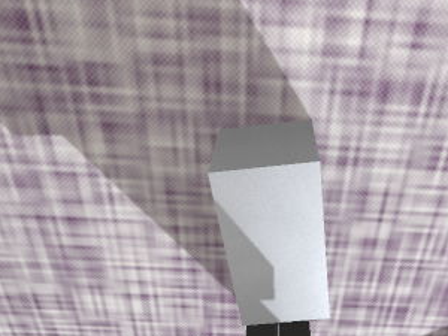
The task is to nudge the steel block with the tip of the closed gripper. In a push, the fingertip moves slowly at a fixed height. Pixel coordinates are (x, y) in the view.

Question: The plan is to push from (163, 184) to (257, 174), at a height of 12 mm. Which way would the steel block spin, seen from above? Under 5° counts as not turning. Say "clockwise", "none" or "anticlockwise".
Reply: clockwise
